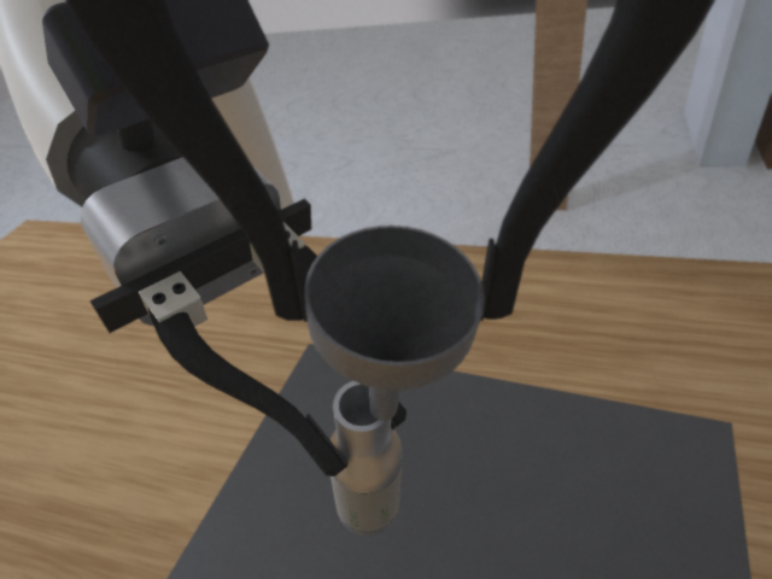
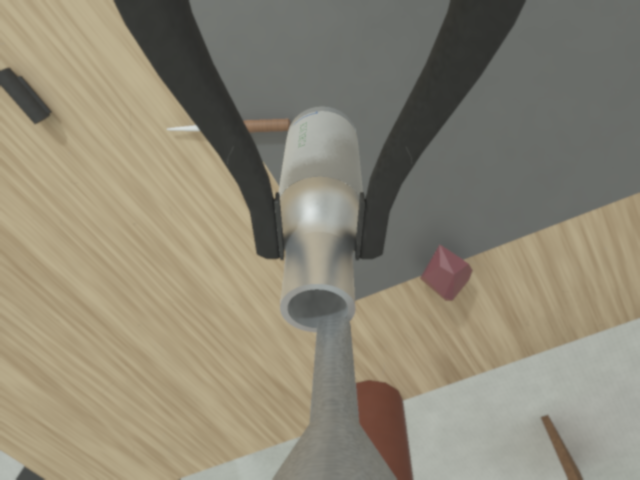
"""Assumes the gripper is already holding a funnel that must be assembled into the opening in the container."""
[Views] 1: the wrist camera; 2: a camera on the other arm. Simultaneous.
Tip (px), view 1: (383, 408)
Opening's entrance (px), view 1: (362, 404)
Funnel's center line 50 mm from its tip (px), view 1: (392, 309)
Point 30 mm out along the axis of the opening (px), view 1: (359, 347)
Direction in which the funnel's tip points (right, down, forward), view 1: [-0.05, 0.63, 0.77]
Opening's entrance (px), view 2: (317, 309)
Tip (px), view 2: (333, 325)
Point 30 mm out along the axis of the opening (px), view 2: (314, 436)
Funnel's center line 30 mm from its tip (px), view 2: (334, 455)
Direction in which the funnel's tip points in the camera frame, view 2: [0.02, -0.71, 0.71]
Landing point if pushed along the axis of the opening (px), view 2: (333, 323)
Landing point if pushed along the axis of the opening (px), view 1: (383, 408)

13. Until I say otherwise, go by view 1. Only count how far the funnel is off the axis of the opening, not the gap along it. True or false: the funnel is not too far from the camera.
True

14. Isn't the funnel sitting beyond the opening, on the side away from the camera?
No

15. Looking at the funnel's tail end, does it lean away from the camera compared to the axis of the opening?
No

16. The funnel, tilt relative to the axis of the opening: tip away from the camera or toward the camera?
Away

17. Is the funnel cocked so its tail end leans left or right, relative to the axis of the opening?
Right

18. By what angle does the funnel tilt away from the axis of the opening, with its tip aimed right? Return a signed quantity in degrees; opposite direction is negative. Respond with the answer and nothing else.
-2

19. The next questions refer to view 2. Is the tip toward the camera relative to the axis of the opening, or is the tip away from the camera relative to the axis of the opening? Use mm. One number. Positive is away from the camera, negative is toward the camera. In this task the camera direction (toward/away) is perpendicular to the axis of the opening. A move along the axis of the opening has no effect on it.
5

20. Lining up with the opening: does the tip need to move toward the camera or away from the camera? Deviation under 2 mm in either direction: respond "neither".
Toward
